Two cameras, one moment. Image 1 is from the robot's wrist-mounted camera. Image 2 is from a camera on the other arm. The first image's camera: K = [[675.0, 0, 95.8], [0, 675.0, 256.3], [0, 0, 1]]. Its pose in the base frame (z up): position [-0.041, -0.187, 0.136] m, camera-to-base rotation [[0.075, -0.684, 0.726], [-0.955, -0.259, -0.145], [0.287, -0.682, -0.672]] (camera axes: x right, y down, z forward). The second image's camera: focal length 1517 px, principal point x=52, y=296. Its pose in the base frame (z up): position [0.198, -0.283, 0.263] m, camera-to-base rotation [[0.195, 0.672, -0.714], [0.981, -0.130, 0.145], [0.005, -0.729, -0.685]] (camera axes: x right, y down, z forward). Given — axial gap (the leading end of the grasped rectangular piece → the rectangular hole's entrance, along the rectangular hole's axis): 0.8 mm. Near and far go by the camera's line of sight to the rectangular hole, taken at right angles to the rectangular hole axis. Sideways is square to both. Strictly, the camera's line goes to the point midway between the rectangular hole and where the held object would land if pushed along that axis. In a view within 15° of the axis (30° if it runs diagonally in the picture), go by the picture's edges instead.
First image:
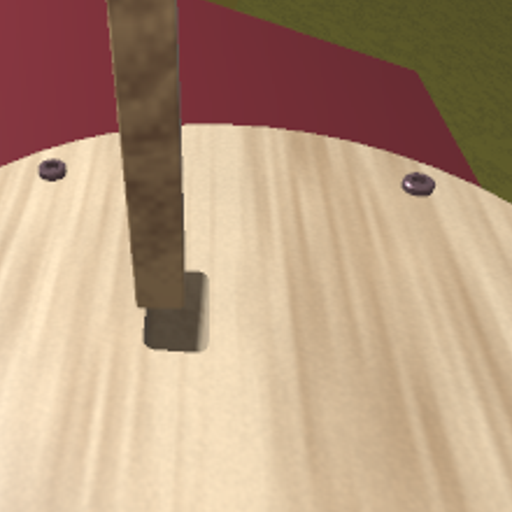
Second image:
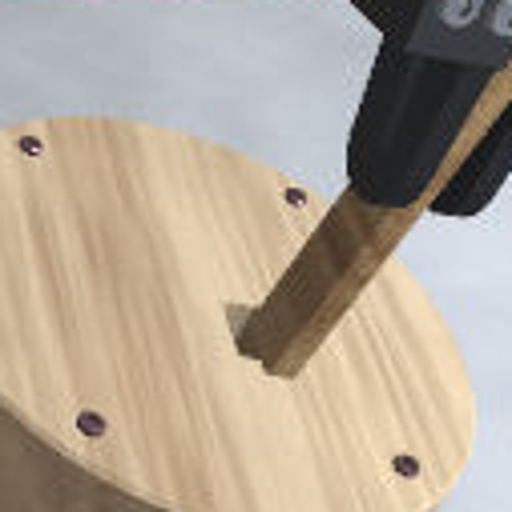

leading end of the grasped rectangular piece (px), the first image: x=161, y=275
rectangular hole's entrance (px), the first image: x=177, y=308
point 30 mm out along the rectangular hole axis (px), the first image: x=189, y=97
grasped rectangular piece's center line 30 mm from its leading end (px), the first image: x=148, y=61
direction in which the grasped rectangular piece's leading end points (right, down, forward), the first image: [0.11, 0.77, 0.63]
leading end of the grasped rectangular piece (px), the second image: x=271, y=350
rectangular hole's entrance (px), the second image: x=250, y=331
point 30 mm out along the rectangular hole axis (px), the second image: x=325, y=203
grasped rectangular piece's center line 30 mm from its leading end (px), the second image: x=362, y=228
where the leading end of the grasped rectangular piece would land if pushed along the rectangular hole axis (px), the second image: x=269, y=353
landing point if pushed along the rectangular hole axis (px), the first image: x=161, y=279
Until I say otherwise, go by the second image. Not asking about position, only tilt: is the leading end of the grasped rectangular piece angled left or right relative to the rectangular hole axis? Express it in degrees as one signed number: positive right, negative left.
-5
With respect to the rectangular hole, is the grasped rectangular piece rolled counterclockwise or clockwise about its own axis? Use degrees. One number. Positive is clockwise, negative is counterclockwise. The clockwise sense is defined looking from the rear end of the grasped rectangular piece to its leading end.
-2
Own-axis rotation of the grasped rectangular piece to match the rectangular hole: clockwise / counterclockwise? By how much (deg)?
clockwise, 2°
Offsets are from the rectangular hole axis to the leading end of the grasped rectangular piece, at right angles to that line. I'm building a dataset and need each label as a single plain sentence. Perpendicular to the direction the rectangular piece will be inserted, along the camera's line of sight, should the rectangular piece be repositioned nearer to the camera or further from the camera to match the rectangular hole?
It should be repositioned further from the camera.
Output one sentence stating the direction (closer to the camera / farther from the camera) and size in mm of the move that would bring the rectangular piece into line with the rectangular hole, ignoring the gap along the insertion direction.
Move it 2.9 mm farther from the camera.
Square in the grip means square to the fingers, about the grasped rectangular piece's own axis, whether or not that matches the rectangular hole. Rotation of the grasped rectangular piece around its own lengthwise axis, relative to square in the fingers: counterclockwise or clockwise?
clockwise
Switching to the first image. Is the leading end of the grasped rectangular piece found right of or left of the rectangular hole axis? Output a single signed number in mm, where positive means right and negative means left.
-2.3
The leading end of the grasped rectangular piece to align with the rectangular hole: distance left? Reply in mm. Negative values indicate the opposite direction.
-2.3
